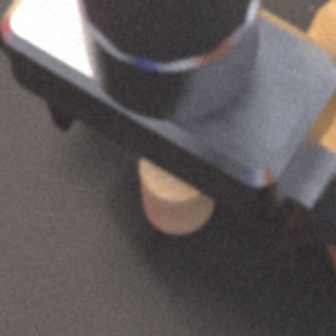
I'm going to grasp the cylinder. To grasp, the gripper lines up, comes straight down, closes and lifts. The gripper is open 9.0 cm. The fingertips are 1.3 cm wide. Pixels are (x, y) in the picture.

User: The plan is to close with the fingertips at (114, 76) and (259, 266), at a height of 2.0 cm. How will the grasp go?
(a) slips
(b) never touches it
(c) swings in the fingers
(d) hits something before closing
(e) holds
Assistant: e
